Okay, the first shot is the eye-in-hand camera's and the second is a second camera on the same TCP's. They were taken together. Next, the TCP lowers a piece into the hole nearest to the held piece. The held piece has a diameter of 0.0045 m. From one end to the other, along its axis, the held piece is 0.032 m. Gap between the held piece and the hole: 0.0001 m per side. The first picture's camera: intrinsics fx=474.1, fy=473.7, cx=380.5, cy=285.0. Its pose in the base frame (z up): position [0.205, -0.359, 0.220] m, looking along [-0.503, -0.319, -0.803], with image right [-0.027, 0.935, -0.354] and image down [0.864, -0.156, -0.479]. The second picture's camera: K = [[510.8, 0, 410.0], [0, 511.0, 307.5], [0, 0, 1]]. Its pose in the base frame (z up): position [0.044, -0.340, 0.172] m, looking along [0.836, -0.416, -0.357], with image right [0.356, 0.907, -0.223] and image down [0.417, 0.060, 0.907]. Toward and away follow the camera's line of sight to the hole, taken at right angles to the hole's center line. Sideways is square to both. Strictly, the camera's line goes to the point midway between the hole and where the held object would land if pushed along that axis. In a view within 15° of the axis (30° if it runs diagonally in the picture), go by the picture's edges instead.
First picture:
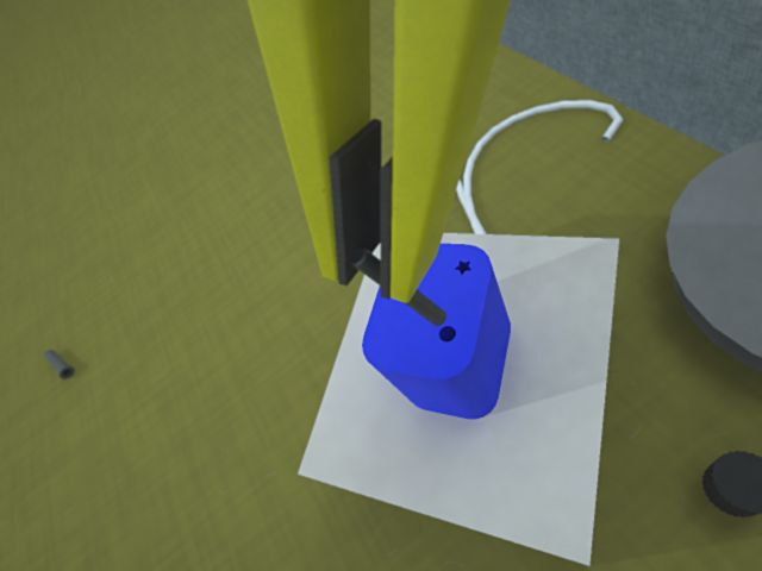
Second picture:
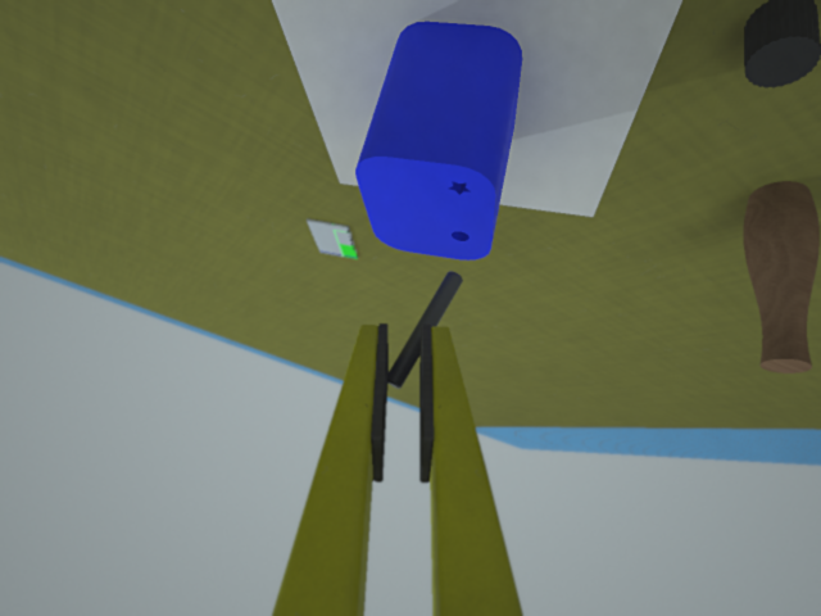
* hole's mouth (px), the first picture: [447, 333]
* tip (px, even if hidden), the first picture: [439, 318]
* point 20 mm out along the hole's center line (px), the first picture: [426, 299]
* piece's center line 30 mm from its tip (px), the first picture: [363, 260]
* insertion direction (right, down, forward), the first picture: [0.35, 0.48, 0.80]
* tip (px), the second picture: [456, 275]
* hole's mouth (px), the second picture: [460, 236]
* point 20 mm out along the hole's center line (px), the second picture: [445, 306]
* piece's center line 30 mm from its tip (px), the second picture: [396, 378]
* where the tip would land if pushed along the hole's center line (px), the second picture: [464, 238]
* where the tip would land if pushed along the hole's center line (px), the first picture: [450, 336]

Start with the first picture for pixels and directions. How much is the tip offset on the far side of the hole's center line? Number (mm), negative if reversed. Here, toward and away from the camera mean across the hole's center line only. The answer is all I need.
-1.1

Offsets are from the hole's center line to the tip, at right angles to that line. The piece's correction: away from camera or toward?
Away from the camera.

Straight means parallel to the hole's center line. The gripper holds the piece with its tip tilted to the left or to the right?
The tip is tilted to the right.

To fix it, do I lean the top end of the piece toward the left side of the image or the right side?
Right side

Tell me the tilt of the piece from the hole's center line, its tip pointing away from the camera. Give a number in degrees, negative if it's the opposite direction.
-10

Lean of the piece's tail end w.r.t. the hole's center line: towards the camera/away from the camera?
away
